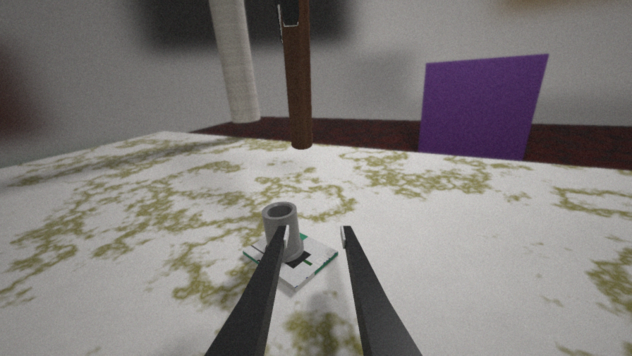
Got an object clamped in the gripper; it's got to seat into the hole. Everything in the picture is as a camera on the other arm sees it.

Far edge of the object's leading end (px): (300, 139)

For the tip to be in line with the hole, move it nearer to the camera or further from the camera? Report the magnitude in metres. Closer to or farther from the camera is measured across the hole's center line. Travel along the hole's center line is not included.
Nearer, 0.0020 m

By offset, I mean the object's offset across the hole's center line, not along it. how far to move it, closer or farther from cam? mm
closer, 2.0 mm

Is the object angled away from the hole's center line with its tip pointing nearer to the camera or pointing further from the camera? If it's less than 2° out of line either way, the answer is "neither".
Further

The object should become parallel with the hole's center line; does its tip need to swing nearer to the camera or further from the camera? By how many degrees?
Nearer, 15°

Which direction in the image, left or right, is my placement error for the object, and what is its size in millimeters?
Right, 19.2 mm

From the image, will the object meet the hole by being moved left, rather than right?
Yes
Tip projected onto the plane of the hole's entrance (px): (307, 204)
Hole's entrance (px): (279, 209)
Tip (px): (301, 144)
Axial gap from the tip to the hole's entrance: 0.0417 m
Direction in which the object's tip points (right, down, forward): [0.01, 0.79, 0.61]
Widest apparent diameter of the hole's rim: 25 px
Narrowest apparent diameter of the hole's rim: 12 px
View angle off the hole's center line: 61°

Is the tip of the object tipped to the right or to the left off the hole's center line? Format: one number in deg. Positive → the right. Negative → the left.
-1

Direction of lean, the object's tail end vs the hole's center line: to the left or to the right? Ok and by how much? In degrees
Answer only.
Right, 1°
